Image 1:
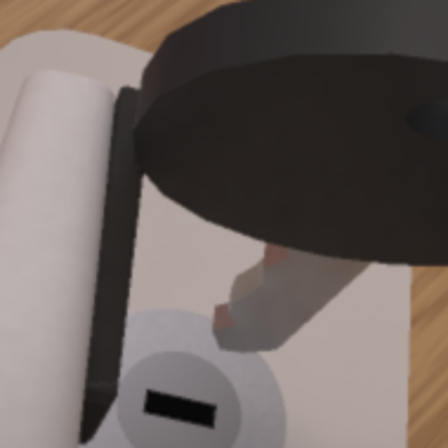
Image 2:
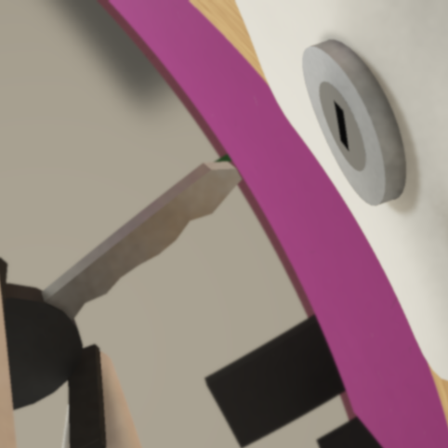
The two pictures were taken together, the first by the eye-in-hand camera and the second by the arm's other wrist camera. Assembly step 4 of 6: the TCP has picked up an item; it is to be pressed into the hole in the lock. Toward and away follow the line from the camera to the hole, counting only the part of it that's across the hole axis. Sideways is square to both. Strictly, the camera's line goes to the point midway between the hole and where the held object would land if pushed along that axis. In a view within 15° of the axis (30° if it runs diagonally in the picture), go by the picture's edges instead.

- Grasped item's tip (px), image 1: (232, 339)
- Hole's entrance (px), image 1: (180, 409)
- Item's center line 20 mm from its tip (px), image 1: (285, 279)
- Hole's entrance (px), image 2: (342, 126)
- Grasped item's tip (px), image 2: (234, 170)
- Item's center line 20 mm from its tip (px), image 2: (119, 259)
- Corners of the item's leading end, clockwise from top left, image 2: (227, 161), (236, 168), (241, 179), (233, 171)
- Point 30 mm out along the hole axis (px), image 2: (146, 204)
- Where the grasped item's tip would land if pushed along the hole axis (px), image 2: (344, 129)
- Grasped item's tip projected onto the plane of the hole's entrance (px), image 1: (179, 414)
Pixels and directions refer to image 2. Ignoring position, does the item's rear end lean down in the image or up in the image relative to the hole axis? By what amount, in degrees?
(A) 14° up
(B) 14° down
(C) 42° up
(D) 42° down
B
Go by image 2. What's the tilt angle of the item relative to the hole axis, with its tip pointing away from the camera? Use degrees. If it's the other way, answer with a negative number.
8
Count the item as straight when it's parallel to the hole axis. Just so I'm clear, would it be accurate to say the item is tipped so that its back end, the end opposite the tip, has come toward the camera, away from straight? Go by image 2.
Yes
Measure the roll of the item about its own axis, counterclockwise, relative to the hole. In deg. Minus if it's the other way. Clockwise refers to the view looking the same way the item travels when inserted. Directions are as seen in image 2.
3
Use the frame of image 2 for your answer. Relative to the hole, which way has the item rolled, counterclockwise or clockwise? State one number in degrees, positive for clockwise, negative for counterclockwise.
-3
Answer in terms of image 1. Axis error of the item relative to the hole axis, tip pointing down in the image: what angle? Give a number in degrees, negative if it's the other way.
-15
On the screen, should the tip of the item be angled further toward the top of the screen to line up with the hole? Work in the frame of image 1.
No
